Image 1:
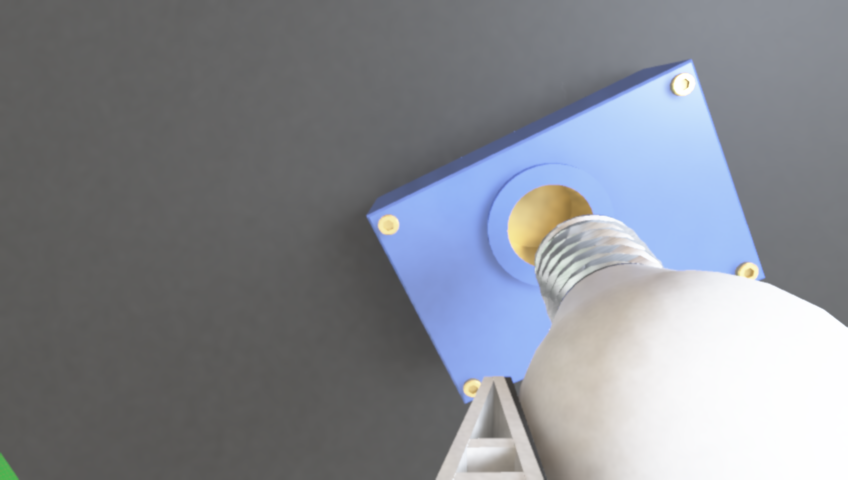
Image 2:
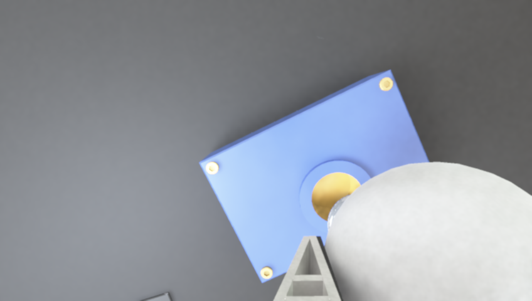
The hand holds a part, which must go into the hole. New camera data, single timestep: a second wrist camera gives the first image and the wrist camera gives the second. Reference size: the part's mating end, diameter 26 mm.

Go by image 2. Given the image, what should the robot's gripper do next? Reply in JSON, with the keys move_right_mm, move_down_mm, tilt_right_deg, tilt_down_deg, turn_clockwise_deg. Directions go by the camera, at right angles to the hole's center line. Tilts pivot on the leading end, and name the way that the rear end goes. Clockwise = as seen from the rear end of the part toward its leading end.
{"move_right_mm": -0.1, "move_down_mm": 0.0, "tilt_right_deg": -1, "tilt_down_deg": 11, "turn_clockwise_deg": 0}
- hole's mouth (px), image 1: [551, 227]
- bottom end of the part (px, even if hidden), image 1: [585, 260]
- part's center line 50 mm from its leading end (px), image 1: [674, 414]
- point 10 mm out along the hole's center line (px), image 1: [559, 234]
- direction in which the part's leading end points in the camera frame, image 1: [0.03, -0.43, 0.90]
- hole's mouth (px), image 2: [337, 198]
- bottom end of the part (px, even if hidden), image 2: [357, 224]
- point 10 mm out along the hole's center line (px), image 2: [342, 204]
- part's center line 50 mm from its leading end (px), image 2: [421, 264]
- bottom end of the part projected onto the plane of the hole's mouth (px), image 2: [337, 198]
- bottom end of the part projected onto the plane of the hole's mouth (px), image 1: [550, 227]

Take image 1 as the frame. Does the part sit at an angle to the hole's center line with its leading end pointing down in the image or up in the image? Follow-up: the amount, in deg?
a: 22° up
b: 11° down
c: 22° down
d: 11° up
d

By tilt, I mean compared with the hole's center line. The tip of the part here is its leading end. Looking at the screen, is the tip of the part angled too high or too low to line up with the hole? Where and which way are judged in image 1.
Too high

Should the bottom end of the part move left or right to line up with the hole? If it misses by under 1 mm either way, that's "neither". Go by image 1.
neither
